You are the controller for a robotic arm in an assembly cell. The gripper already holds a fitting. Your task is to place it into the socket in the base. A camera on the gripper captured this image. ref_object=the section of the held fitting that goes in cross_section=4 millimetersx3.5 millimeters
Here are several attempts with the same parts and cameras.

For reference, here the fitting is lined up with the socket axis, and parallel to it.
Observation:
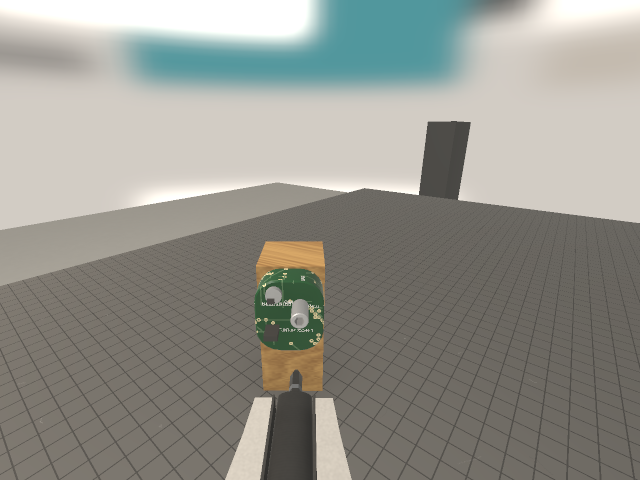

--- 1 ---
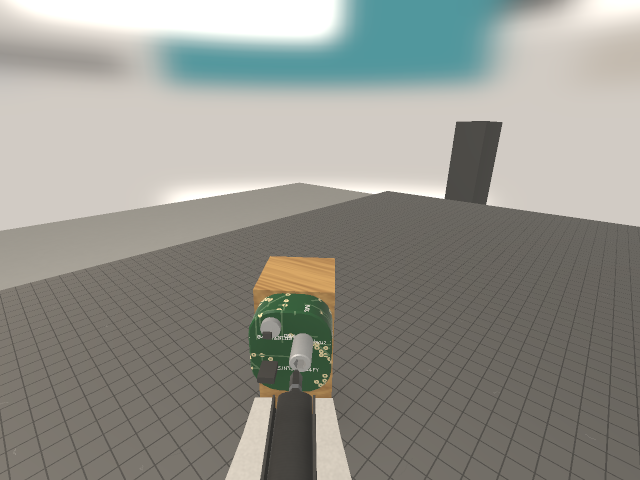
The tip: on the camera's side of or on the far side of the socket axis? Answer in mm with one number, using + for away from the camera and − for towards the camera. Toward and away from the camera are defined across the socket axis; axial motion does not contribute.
+0.8
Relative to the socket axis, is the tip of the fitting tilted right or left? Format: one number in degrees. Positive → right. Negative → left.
-4
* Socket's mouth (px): (299, 364)
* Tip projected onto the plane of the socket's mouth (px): (297, 365)
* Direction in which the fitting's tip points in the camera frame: [0.01, -0.34, 0.94]

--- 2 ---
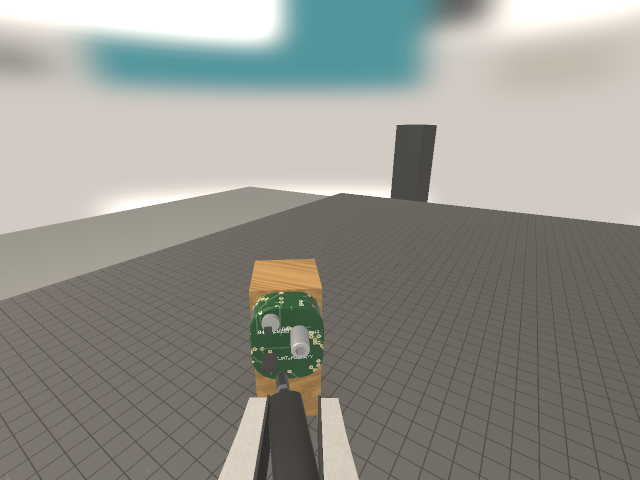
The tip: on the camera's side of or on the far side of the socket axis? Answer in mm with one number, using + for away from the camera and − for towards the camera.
-6.1
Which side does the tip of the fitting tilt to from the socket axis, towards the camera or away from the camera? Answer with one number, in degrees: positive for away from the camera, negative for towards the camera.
+1
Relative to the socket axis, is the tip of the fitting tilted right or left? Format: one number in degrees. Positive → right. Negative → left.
-6
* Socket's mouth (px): (300, 350)
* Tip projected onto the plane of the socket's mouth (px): (281, 339)
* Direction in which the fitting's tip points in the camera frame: [-0.18, -0.32, 0.93]

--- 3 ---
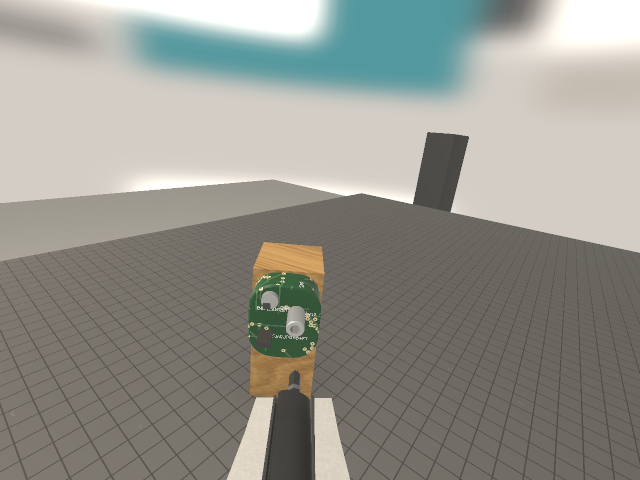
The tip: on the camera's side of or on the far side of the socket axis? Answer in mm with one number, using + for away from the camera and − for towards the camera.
-0.2
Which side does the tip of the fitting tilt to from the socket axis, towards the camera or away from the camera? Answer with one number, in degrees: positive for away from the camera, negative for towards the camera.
+1
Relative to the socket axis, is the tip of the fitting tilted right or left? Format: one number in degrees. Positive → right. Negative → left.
-1
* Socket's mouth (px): (295, 329)
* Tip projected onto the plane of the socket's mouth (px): (297, 329)
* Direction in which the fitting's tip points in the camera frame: [-0.01, -0.33, 0.94]

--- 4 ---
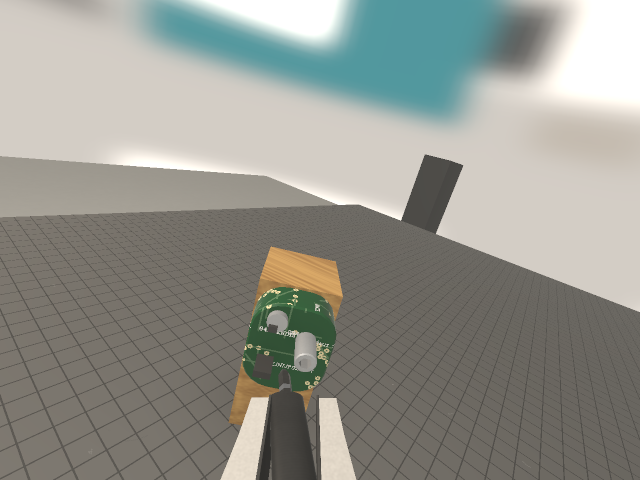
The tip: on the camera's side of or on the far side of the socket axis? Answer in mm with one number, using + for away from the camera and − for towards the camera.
+3.3
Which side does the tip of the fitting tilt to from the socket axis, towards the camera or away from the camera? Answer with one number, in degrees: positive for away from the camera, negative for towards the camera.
-2
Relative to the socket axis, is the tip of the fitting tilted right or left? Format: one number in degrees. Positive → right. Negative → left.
-9
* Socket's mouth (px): (305, 363)
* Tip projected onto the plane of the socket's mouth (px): (283, 370)
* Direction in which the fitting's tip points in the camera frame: [-0.15, -0.37, 0.92]

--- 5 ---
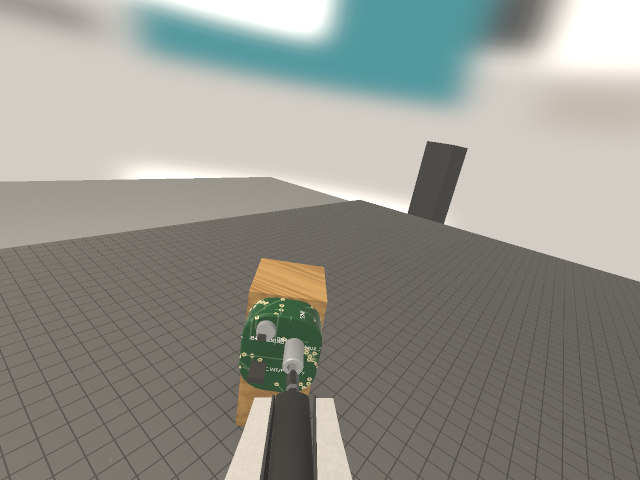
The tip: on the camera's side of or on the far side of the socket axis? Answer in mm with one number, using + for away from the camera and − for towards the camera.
-5.0
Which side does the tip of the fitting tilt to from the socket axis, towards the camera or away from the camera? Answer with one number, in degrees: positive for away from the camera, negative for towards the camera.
0
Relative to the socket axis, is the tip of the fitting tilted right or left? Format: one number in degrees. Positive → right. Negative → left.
-2
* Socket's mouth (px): (292, 367)
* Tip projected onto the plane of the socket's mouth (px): (294, 356)
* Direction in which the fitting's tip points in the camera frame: [-0.04, -0.35, 0.94]

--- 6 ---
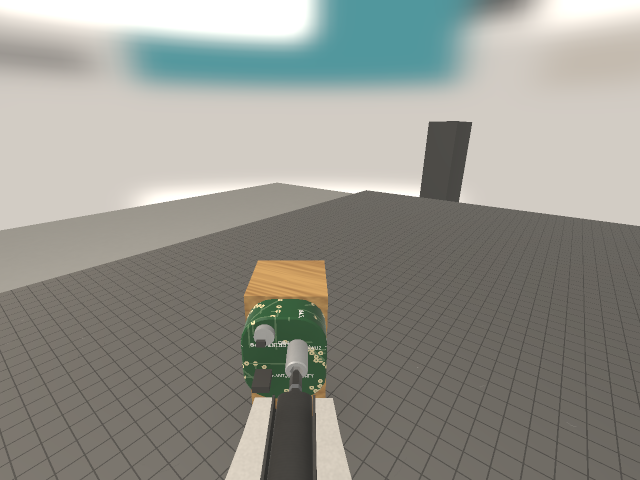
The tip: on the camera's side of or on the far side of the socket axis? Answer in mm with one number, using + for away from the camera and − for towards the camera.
-0.1
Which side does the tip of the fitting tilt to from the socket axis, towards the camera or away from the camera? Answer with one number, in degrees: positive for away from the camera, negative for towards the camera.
0
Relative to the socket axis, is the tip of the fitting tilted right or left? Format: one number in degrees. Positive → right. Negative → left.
0
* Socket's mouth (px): (296, 371)
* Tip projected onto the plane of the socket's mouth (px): (296, 371)
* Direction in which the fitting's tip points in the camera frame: [0.01, -0.35, 0.94]

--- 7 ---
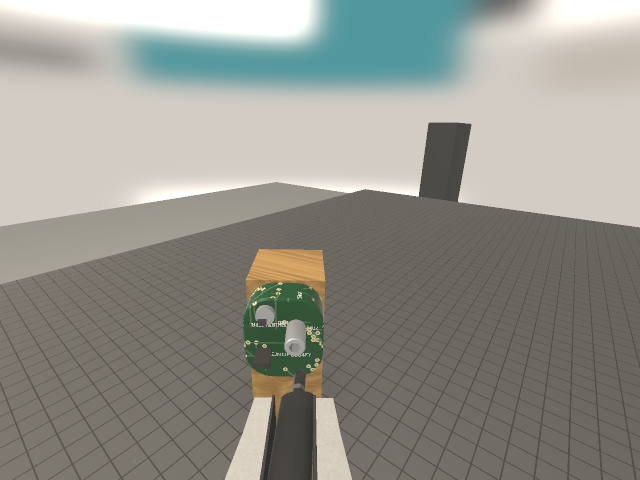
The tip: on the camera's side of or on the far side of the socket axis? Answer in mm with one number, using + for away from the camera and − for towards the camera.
+1.8
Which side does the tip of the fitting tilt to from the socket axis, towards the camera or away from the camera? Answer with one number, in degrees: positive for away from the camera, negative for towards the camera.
-2
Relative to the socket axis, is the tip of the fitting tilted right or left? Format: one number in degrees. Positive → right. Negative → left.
+3
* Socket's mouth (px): (294, 347)
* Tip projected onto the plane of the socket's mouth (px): (301, 352)
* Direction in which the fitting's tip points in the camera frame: [0.05, -0.38, 0.92]
